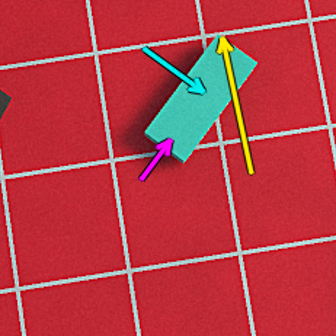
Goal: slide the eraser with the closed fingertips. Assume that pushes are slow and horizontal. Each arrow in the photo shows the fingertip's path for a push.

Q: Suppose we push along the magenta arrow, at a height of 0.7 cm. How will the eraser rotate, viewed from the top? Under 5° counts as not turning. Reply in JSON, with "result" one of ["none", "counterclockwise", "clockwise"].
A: {"result": "none"}
